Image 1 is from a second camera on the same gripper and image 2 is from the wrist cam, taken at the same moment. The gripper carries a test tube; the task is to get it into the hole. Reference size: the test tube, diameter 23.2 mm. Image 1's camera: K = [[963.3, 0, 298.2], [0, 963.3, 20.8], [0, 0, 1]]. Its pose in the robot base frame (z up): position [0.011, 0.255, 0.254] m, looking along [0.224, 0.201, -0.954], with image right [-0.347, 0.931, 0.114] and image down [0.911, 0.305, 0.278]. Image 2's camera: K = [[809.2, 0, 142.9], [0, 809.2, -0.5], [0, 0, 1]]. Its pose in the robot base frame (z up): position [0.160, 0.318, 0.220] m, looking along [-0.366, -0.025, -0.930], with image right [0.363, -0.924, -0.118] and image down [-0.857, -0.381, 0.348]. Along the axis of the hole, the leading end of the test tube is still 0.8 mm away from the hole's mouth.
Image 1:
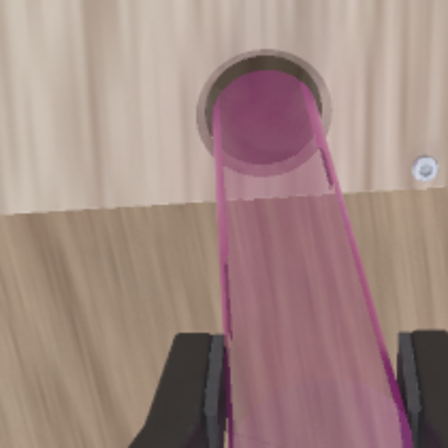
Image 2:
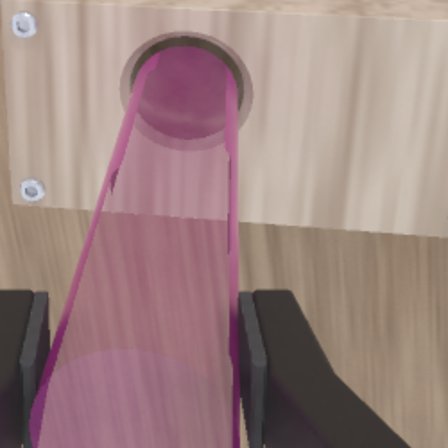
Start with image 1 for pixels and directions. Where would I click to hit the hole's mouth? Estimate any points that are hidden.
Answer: (264, 114)
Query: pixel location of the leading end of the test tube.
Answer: (265, 116)
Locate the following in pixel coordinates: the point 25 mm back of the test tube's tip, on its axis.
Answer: (274, 173)
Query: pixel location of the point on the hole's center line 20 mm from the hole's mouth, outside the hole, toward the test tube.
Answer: (272, 151)
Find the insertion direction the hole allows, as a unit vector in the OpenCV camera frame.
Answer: [-0.11, -0.28, 0.95]
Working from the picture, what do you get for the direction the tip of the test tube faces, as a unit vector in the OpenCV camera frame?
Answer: [-0.11, -0.35, 0.93]
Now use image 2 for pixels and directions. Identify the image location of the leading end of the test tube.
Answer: (185, 93)
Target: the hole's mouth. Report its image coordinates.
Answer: (185, 93)
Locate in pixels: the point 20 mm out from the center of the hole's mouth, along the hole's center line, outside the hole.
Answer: (178, 138)
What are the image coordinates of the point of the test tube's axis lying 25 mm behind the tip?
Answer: (177, 144)
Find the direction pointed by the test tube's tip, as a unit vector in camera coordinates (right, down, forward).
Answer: [0.11, -0.28, 0.95]
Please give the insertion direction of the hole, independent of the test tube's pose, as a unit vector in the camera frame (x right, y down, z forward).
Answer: [0.12, -0.35, 0.93]
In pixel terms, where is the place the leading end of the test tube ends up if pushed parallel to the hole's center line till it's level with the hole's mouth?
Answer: (185, 91)
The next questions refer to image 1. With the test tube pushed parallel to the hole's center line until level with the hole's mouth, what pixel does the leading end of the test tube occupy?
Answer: (264, 115)
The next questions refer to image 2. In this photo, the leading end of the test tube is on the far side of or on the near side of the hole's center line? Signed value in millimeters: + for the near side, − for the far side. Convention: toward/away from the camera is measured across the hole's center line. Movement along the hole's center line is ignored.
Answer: 0.3
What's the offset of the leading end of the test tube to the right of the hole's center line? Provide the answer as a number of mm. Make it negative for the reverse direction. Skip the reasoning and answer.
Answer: -0.1
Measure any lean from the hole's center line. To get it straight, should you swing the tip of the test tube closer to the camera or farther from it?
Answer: closer
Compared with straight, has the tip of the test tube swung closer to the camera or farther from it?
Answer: farther
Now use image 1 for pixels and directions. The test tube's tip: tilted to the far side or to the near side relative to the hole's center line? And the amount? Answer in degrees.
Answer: 4 deg to the near side
